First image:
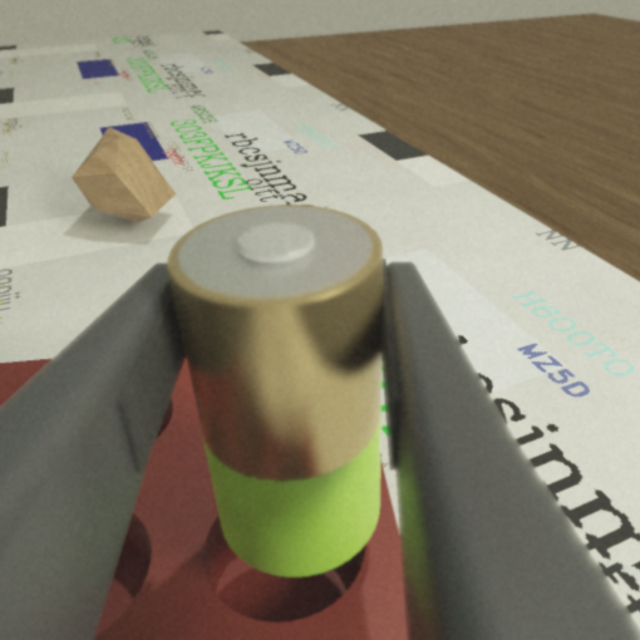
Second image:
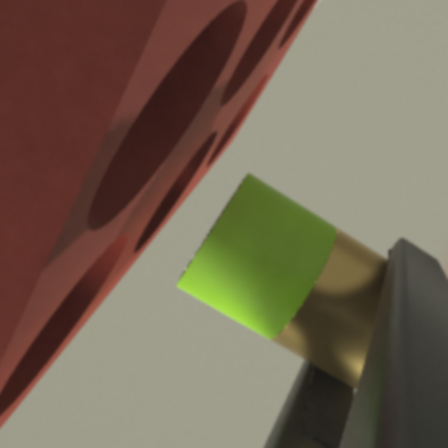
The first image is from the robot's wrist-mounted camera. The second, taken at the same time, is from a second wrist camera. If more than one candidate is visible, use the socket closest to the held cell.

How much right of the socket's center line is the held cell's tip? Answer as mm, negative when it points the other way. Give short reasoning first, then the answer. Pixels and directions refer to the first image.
Leading end at (300, 505), socket at (285, 542)
Gap along the axis ≈ 11.8 mm
Pushed straight in, it lands at (303, 540)
Its miss has a component of 18.2 px right
Scale that way ≈ 4.59 px/mm
Offset = 18.2 / 4.59 = 4.0 mm
Final answer: 4.0
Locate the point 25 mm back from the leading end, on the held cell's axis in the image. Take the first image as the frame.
(292, 417)
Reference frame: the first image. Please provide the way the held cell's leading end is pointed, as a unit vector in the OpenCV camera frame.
[0.02, 0.84, 0.54]
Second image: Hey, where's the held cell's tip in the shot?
(212, 227)
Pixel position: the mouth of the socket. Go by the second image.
(177, 191)
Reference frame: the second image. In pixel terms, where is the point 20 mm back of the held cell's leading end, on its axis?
(280, 268)
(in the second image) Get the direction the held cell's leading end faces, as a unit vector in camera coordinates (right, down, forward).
[-0.83, -0.53, -0.16]
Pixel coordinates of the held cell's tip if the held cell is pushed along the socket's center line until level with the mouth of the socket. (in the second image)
(170, 202)
